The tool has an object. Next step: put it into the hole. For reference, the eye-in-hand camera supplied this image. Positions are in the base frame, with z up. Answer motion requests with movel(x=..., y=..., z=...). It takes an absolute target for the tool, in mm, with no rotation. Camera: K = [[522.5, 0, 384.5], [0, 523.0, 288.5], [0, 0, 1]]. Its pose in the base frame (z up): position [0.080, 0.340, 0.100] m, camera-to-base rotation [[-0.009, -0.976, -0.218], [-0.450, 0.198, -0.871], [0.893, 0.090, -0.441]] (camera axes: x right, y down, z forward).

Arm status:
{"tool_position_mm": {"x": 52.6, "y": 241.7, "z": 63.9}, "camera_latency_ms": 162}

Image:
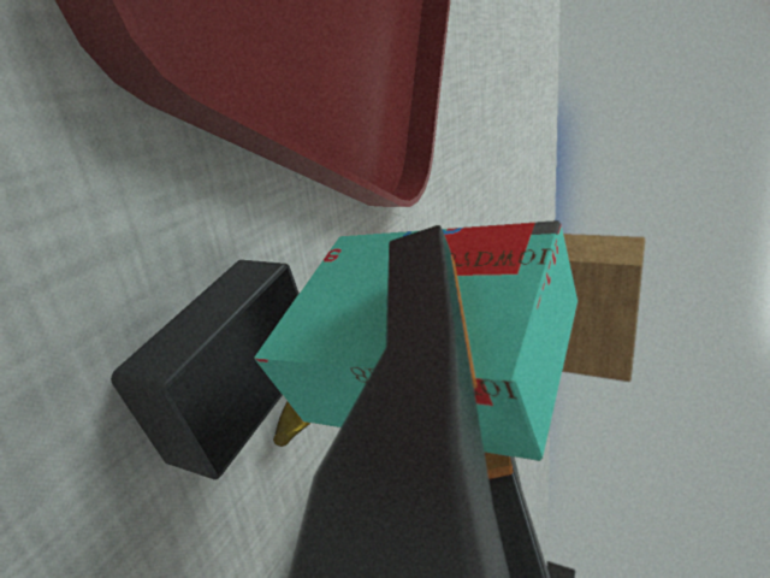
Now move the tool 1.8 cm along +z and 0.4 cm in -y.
movel(x=52.6, y=237.7, z=81.9)
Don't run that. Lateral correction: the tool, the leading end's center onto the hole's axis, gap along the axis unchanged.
movel(x=40.3, y=243.2, z=63.9)
